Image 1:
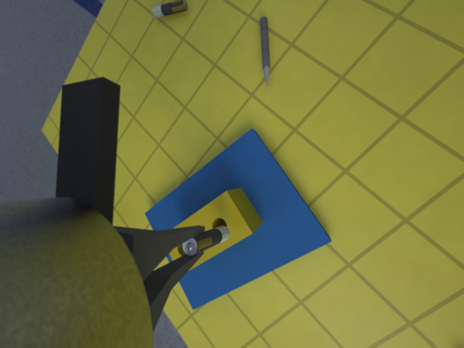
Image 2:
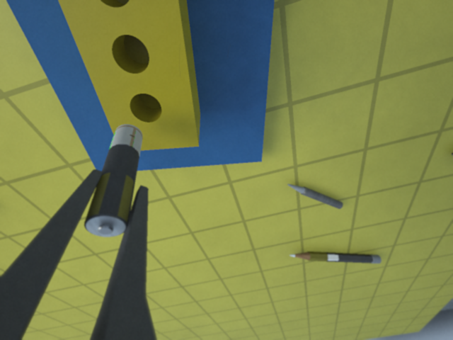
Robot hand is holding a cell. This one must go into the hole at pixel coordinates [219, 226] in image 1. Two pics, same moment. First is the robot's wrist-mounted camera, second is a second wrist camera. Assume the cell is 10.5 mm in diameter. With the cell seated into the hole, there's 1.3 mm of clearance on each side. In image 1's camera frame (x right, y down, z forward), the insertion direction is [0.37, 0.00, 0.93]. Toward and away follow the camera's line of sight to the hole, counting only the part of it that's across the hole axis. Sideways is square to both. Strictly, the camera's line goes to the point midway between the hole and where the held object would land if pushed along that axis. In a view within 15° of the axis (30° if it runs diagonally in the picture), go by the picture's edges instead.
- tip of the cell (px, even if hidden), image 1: (223, 233)
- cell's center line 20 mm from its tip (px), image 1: (210, 238)
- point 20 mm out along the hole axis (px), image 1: (207, 233)
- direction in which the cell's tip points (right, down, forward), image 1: [0.37, 0.12, 0.92]
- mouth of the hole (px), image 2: (146, 108)
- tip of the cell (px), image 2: (129, 134)
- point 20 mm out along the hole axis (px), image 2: (134, 131)
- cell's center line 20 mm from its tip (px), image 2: (121, 167)
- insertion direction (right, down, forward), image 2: [-0.07, -0.63, 0.77]
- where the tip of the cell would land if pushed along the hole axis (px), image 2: (135, 122)
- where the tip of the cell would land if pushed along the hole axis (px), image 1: (229, 229)
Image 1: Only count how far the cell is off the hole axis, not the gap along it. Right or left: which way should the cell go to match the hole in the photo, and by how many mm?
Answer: Left, 8.5 mm
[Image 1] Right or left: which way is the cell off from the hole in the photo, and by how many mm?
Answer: Right, 8.5 mm
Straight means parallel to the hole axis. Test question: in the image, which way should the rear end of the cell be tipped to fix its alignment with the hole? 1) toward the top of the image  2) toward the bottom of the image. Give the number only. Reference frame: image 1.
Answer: 2
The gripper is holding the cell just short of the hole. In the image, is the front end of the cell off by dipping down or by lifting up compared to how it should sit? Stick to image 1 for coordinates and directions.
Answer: down
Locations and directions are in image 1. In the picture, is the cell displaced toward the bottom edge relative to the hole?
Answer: Yes
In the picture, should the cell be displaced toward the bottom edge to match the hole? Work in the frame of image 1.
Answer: No
